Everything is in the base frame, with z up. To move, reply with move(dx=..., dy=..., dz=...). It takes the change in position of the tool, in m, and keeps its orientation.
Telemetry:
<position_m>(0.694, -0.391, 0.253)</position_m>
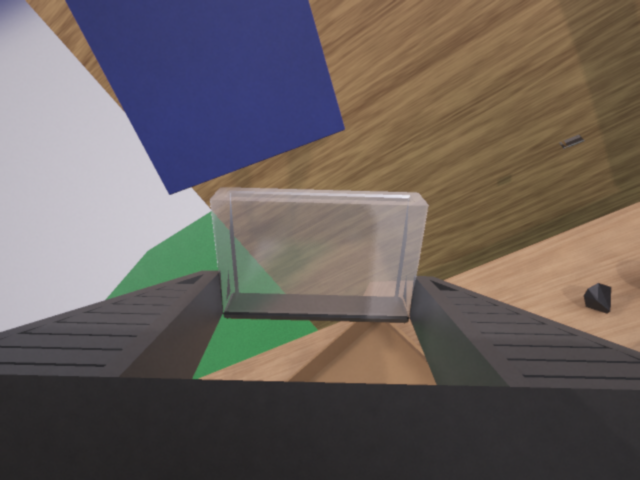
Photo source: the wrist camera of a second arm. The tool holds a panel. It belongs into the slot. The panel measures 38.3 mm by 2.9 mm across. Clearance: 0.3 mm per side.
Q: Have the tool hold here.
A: move(dx=0.000, dy=0.000, dz=0.000)
